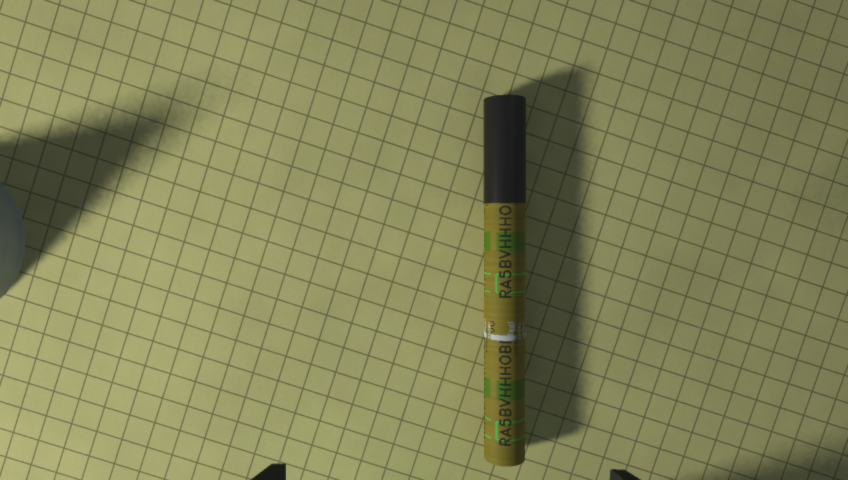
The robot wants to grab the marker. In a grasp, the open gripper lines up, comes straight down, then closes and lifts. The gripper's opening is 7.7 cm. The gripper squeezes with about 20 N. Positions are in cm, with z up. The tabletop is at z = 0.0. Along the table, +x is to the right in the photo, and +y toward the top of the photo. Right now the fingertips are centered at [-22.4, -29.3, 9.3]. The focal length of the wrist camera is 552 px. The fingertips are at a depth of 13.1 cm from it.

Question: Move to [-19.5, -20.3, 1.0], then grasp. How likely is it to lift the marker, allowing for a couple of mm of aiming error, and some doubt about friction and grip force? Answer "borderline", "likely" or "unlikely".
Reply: borderline

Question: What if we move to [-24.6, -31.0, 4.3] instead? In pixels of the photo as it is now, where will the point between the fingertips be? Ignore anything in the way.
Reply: [371, 457]

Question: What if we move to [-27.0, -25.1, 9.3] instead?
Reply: [250, 302]

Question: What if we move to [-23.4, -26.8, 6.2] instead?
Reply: [407, 344]

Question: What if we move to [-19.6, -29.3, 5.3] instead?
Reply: [529, 417]

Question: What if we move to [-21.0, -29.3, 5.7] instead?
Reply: [486, 423]

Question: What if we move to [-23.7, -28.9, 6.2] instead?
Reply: [396, 414]
